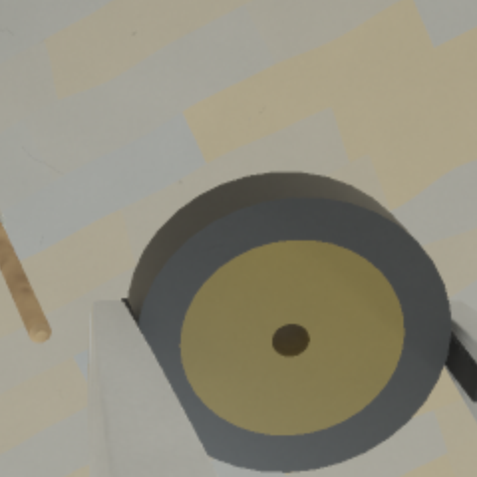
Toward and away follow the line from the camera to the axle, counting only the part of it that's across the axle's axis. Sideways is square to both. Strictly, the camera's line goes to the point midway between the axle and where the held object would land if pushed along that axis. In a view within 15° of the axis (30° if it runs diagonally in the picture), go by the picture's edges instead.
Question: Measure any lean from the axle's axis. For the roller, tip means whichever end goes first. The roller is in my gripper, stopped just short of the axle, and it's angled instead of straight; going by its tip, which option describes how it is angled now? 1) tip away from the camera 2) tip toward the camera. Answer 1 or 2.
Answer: 1
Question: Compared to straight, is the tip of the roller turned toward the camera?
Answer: No
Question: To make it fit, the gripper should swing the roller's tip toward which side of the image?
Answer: Left
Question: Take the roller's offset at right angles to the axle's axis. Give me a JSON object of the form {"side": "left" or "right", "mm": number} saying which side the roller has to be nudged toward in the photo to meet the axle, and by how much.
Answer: {"side": "left", "mm": 30.0}
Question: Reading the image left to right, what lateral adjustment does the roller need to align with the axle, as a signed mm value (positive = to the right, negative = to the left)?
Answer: -30.0 mm
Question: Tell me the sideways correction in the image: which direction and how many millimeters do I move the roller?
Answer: Left, 30.0 mm
